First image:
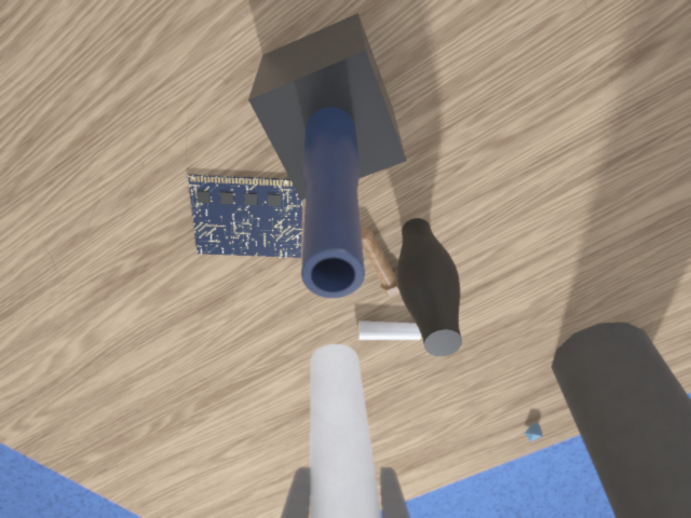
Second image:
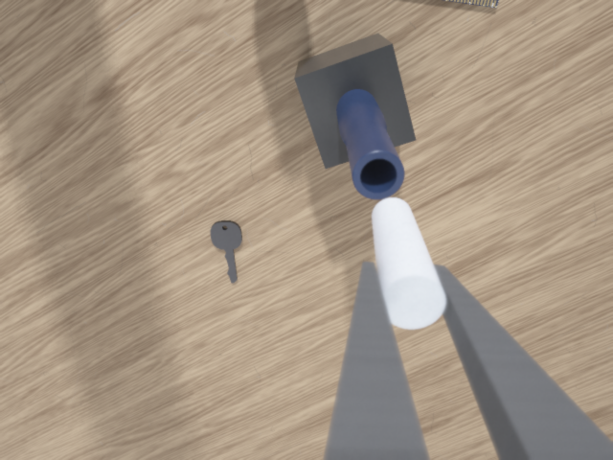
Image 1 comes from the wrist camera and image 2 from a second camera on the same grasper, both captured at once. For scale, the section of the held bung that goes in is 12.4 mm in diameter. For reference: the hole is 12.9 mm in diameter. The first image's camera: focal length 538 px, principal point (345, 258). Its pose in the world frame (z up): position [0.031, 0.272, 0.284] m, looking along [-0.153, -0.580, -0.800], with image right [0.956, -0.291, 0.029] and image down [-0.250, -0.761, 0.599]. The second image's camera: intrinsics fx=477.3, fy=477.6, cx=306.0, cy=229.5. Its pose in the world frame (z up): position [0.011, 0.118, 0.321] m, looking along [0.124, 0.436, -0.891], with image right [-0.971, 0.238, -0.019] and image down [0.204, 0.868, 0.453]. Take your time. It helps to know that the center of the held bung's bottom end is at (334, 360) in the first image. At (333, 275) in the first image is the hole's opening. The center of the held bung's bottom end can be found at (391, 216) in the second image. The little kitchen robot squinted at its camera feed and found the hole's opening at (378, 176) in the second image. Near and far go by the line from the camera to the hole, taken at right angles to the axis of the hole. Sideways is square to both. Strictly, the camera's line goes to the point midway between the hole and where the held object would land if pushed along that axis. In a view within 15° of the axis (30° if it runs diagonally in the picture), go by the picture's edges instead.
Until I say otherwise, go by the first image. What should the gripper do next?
Tilt the held bung's back end 2.4 deg left, pivoting on its tip. Then guide it straight in.
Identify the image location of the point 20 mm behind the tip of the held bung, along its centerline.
(339, 433)
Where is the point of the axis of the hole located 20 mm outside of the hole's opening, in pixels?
(333, 323)
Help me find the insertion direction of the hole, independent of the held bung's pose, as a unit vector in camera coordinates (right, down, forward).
[-0.03, -0.60, 0.80]
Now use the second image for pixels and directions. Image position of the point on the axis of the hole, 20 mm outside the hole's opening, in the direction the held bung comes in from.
(385, 198)
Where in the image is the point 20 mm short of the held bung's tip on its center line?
(399, 248)
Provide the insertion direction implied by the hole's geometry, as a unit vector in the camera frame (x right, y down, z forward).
[0.02, -0.45, 0.89]
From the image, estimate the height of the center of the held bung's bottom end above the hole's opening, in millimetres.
32.6 mm
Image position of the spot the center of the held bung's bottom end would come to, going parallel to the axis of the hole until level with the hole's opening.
(378, 176)
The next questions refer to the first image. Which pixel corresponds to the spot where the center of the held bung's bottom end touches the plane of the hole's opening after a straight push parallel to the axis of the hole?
(333, 275)
